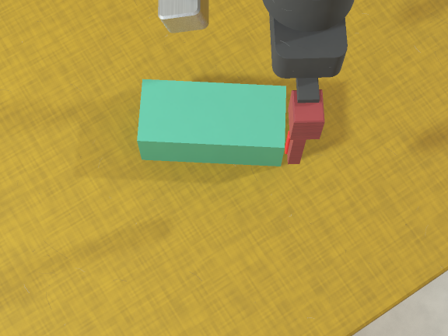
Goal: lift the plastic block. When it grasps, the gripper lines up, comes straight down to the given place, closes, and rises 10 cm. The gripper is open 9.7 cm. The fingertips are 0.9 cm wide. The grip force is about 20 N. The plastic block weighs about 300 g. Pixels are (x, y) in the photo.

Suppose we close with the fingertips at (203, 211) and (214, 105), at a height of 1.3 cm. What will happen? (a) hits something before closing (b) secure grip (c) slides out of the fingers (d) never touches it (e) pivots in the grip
a
